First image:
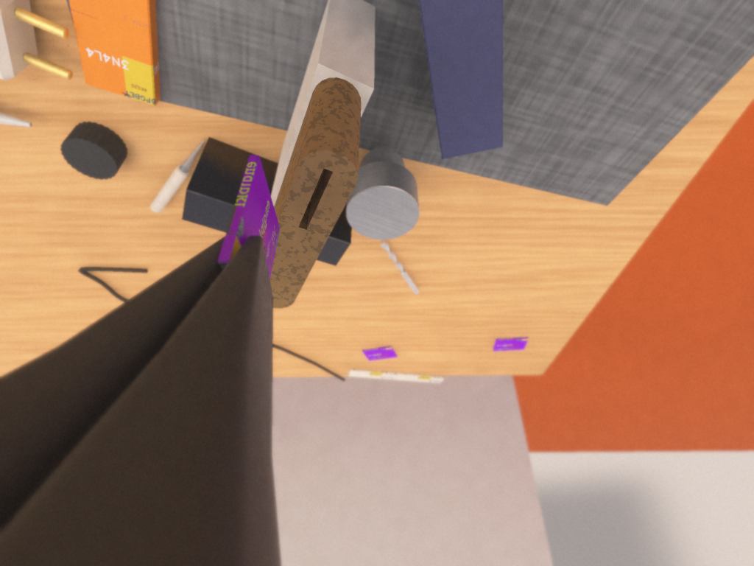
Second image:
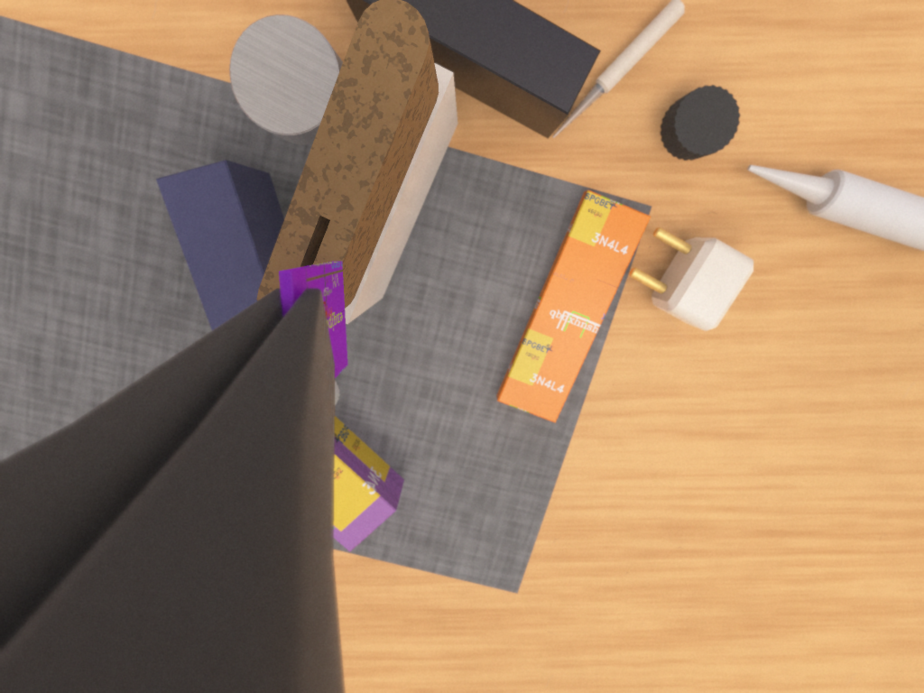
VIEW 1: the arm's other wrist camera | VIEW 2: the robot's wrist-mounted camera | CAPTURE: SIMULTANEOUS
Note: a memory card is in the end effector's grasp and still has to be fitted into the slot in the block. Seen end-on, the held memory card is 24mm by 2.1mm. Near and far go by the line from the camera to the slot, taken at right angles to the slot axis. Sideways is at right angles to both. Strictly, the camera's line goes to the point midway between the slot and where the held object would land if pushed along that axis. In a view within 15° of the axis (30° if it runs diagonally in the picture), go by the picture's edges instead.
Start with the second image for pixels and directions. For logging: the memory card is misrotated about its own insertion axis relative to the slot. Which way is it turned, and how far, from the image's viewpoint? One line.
counterclockwise 25 degrees
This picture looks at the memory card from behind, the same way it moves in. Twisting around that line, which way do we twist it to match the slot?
Clockwise.
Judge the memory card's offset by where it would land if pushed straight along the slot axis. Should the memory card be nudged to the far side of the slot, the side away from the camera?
Yes
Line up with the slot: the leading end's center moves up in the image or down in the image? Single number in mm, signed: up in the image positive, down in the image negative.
13.4
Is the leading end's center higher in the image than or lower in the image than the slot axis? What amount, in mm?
13.4 mm lower
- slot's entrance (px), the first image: [314, 201]
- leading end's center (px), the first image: [266, 194]
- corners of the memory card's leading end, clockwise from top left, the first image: [250, 154], [259, 154], [280, 227], [272, 227]
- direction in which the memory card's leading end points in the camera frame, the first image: [-0.01, -0.80, 0.59]
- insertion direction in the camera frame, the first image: [0.00, -0.80, 0.60]
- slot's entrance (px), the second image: [306, 264]
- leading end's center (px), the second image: [340, 314]
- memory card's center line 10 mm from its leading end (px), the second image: [328, 321]
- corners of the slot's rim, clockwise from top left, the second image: [320, 215], [330, 220], [294, 312], [284, 308]
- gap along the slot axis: 9.2 mm
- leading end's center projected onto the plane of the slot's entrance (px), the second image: [350, 308]
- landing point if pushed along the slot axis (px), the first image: [272, 171]
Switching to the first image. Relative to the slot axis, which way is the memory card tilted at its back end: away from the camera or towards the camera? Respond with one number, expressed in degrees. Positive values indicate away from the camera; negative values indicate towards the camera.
0
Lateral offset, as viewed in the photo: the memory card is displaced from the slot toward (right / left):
Left
